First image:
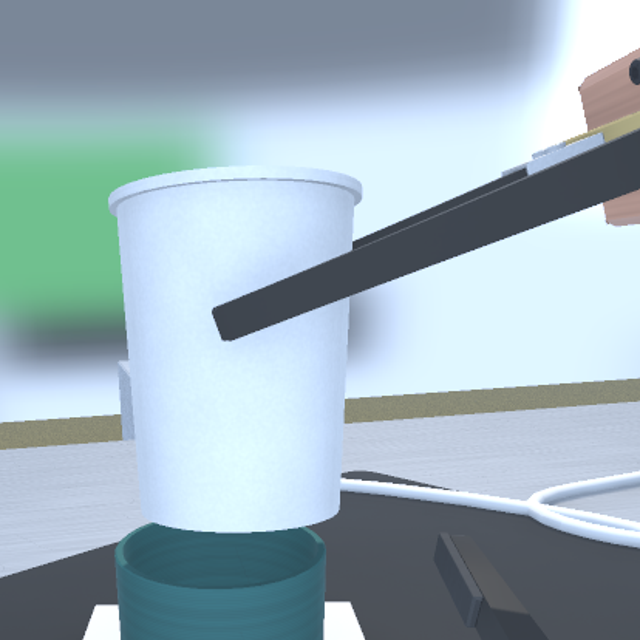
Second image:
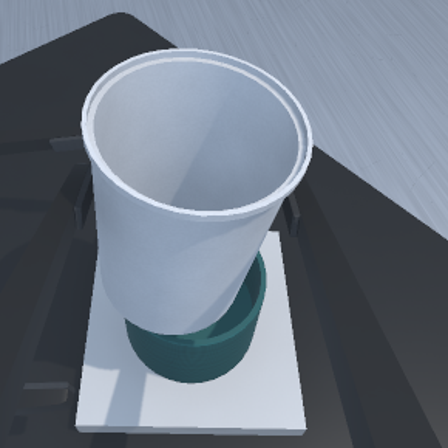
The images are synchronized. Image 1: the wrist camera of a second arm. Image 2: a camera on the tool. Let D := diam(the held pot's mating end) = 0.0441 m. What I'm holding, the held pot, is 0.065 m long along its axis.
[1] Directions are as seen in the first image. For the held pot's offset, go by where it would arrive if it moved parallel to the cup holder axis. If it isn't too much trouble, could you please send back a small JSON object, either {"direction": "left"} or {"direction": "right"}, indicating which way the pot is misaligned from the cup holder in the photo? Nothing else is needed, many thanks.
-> {"direction": "right"}

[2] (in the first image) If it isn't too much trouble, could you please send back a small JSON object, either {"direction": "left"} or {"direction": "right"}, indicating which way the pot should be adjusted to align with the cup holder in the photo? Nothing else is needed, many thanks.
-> {"direction": "left"}

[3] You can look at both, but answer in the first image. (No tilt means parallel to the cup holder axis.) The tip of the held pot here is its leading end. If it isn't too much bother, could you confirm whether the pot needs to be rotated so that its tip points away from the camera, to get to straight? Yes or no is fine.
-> Yes

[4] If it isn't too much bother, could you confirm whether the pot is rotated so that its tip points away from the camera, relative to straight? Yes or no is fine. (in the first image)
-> No

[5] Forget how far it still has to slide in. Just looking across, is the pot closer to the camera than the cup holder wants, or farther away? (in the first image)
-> closer
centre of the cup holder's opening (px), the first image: (219, 545)
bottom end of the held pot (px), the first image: (239, 507)
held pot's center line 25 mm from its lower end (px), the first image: (237, 395)
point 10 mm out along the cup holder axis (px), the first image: (218, 505)
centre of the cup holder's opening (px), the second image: (192, 271)
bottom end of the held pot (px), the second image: (170, 266)
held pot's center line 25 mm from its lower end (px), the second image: (179, 221)
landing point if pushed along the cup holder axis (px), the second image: (171, 284)
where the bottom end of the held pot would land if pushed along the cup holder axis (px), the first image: (239, 556)

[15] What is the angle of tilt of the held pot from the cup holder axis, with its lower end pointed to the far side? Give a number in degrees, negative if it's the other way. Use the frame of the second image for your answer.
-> 0
